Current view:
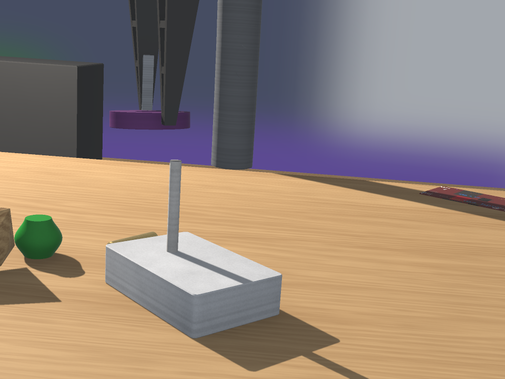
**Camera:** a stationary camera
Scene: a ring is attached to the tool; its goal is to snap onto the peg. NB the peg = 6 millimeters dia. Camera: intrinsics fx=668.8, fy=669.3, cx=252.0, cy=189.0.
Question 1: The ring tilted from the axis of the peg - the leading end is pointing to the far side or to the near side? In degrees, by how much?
5° to the near side

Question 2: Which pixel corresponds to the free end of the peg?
[175, 160]

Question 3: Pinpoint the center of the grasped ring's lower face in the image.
[150, 127]

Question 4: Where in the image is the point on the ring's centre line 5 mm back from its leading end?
[150, 117]

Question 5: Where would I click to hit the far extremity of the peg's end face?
[175, 159]

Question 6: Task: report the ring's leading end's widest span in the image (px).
80

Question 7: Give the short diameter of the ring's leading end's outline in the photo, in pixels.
4

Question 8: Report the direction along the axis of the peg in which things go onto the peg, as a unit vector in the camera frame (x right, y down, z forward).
[-0.06, 0.97, 0.22]

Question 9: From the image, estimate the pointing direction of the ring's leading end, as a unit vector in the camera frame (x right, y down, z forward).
[-0.02, 0.99, 0.14]

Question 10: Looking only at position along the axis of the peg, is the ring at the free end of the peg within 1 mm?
No

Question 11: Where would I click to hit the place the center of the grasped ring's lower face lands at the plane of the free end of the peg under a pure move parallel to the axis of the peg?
[149, 158]

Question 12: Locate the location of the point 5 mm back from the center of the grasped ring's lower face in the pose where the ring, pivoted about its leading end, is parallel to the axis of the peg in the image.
[150, 117]
